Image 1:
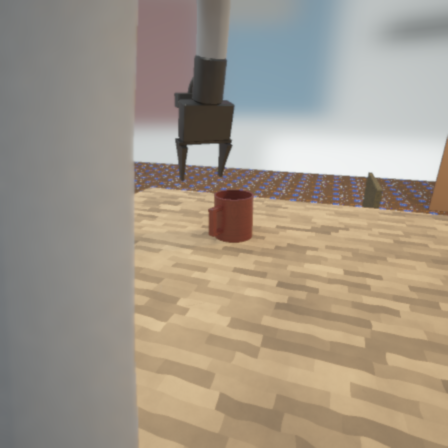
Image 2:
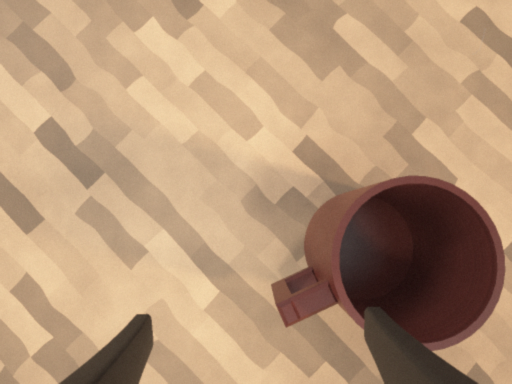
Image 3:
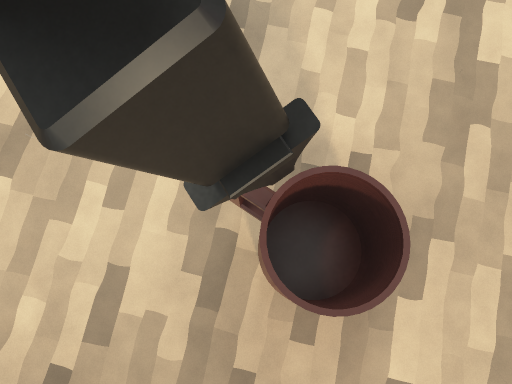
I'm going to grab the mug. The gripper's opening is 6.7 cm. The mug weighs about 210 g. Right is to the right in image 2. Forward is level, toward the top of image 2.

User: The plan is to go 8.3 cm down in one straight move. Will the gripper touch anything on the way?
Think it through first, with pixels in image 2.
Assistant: Path of the gripper's tip: (258, 326) to (257, 279)
Height above the table: 12.8 cm to 4.5 cm
After 4.1 cm, a finger hits the mug at (342, 303).
Answer: Yes
